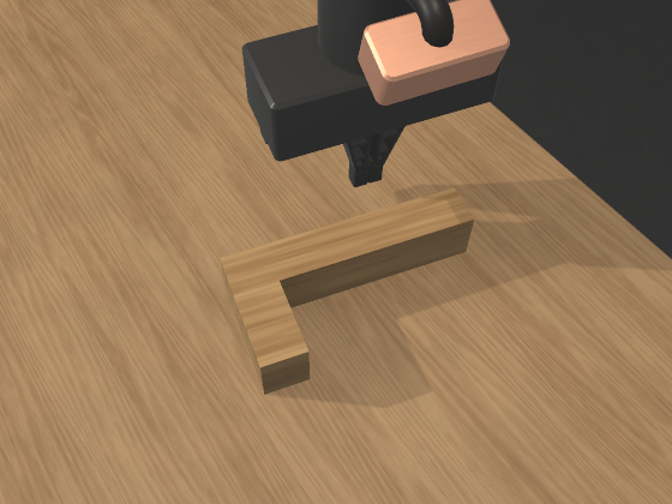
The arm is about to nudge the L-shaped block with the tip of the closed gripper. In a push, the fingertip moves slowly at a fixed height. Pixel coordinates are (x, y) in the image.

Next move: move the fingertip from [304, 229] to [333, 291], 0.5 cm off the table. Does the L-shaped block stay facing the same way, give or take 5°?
Yes.
